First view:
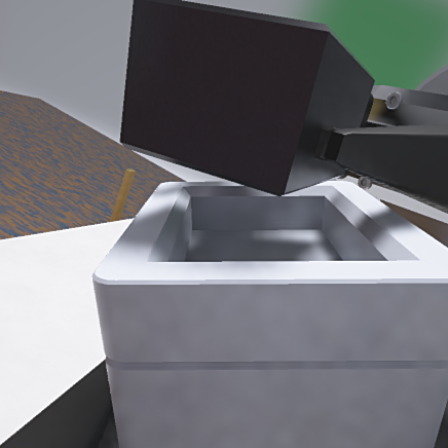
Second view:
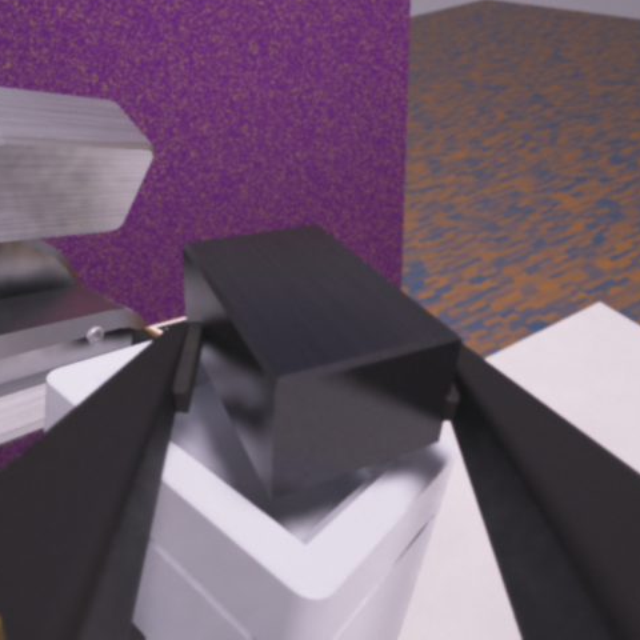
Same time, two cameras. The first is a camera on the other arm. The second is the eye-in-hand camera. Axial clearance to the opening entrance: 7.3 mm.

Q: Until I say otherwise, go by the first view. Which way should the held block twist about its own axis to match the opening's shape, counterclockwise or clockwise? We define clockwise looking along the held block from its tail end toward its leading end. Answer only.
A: counterclockwise
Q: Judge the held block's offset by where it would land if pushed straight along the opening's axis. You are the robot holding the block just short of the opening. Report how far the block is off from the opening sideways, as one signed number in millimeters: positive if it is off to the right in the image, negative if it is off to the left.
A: -3 mm
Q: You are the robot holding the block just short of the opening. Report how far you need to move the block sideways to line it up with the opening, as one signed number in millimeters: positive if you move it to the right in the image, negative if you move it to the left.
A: +3 mm
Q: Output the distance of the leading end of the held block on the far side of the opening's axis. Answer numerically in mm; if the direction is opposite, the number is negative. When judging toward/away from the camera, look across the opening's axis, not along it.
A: 6
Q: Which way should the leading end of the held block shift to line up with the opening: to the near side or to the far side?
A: near side
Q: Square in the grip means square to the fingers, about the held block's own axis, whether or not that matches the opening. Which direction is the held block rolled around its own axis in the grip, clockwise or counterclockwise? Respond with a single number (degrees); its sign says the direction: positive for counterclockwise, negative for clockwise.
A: 24.0
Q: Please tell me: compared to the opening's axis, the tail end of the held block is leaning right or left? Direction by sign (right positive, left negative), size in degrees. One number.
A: 12.5
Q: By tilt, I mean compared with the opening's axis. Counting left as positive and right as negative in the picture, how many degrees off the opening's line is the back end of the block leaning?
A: -12.5°
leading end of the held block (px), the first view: x=250, y=165
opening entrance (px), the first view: x=266, y=212
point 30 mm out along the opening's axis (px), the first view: x=273, y=14
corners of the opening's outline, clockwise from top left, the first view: x=190, y=187, x=325, y=187, x=399, y=255, x=163, y=256
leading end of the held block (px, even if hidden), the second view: x=296, y=383
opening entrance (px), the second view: x=253, y=409
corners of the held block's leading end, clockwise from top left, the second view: x=191, y=336, x=310, y=311, x=430, y=443, x=273, y=497
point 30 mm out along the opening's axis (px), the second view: x=282, y=250
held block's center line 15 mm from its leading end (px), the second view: x=300, y=309
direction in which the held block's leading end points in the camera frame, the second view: [-0.03, 0.90, 0.44]
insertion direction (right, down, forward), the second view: [-0.17, 0.94, 0.28]
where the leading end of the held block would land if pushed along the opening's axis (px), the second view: x=288, y=419
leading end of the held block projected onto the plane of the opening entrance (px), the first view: x=249, y=204
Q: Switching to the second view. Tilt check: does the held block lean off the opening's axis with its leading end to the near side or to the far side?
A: far side
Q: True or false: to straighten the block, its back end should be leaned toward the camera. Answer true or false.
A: false
